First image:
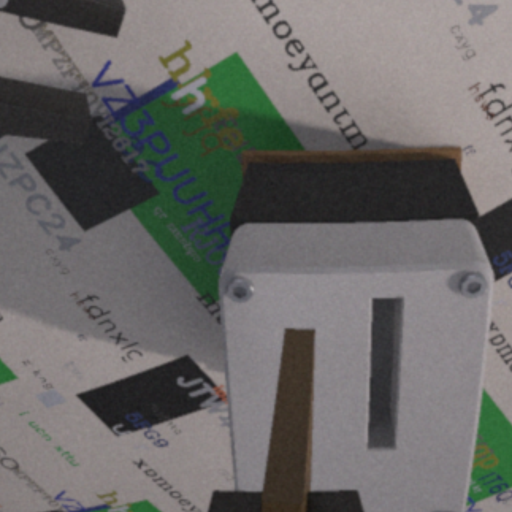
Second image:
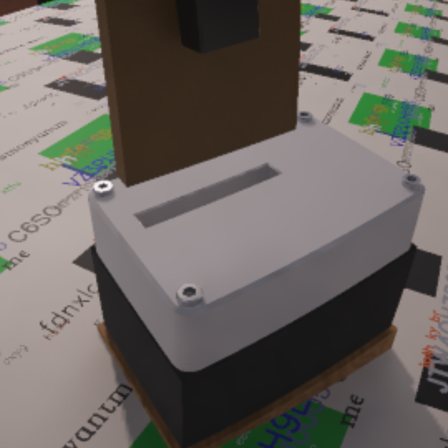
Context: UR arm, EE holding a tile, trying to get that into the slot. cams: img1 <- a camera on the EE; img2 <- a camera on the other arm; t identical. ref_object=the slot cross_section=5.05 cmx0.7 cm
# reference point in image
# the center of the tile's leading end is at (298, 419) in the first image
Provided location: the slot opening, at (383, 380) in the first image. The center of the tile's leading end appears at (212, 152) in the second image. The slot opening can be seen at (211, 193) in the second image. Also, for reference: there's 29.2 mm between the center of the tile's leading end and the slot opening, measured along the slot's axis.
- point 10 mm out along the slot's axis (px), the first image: (385, 404)
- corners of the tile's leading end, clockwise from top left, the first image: (284, 327), (315, 328), (310, 494), (284, 493)
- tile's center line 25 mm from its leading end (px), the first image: (291, 501)
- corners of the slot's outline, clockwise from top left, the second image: (135, 214), (267, 163), (280, 172), (145, 227)
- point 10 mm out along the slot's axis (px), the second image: (211, 166)
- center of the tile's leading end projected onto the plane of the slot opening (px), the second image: (212, 241)
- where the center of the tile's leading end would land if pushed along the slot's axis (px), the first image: (305, 343)

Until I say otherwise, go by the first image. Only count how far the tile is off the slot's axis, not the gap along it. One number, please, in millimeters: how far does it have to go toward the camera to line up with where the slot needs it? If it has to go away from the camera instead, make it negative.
-12.4 mm

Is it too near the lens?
Yes

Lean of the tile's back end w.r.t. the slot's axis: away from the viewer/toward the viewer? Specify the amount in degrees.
0°

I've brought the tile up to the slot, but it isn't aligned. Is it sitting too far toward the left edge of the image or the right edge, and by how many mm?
The left edge, 19.2 mm

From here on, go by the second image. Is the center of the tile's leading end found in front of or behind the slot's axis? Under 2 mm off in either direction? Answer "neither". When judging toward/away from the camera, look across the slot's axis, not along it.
in front
